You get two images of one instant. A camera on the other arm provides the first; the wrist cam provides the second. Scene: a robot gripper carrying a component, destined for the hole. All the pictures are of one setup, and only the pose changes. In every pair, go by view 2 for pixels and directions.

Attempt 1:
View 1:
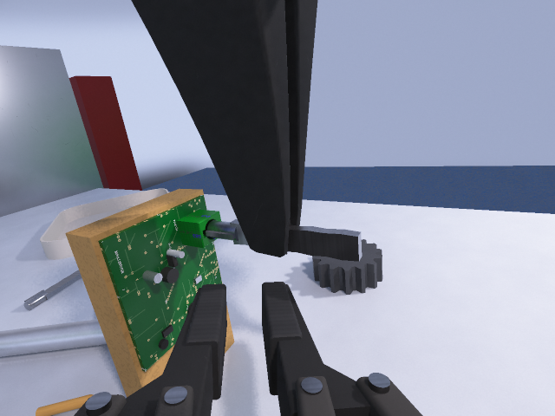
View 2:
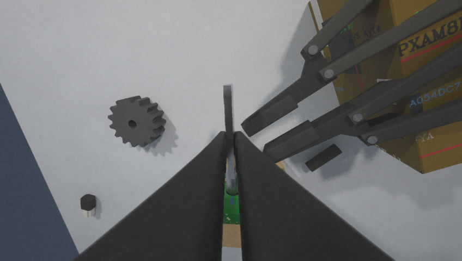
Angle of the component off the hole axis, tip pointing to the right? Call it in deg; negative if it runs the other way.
0

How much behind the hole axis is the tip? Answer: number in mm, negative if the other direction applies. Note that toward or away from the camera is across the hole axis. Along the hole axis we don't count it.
0.0

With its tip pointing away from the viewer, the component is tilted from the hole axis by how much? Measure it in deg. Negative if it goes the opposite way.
0

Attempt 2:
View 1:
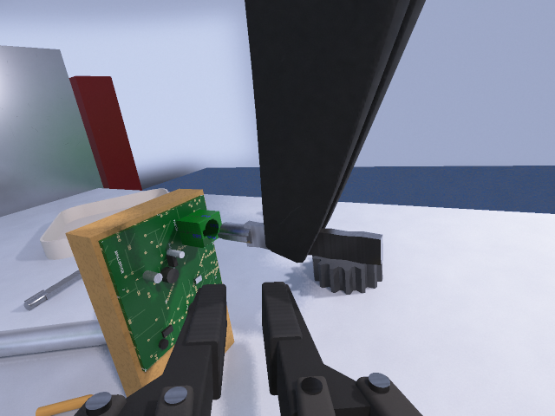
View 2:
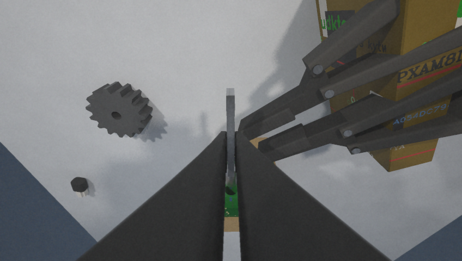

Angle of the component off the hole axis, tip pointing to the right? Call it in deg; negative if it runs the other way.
0

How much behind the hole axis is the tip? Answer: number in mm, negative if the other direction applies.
0.0

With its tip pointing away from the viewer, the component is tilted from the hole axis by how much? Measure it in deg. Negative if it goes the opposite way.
0

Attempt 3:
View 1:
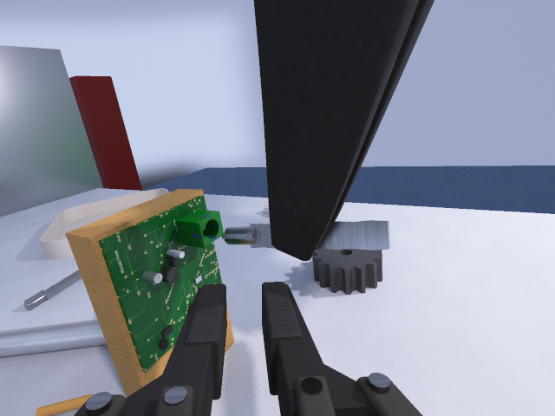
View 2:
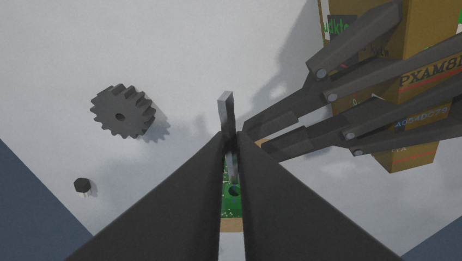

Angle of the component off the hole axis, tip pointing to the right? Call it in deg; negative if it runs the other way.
4

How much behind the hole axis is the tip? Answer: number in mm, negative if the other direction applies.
2.2

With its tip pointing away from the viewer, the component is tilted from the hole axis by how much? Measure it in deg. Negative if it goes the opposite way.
5
